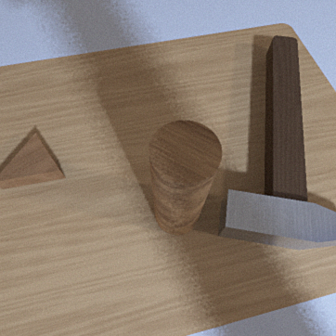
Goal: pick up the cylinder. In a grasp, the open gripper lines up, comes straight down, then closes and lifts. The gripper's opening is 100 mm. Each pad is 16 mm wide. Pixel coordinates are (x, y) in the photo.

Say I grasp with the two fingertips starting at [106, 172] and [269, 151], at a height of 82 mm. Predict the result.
It's held firmly, and lifts cleanly.
